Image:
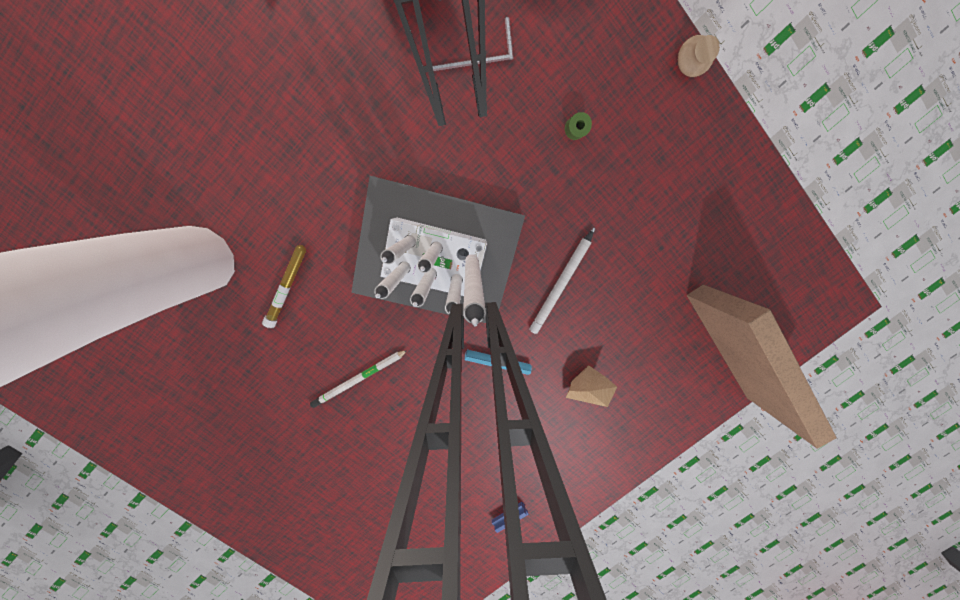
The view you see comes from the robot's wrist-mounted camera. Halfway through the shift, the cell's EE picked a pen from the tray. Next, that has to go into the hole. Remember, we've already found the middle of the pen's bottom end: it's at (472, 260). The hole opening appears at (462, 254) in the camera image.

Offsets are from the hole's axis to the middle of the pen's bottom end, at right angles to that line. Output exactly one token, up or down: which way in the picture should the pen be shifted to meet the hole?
down
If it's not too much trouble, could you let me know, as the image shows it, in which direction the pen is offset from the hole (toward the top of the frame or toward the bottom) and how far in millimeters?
Toward the top of the frame, 4.0 mm
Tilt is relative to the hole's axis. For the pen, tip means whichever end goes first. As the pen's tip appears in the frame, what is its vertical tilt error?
Tip tilted up
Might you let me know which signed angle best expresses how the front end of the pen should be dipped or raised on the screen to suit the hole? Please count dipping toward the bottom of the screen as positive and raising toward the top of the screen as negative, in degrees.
+2°
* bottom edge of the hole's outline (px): (462, 260)
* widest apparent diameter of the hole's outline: 13 px
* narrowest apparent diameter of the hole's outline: 12 px
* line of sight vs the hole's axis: 9°
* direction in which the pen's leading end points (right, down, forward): [-0.03, -0.31, 0.95]
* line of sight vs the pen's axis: 12°
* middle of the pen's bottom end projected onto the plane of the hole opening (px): (471, 249)
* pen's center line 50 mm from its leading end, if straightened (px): (472, 276)
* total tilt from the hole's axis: 2°
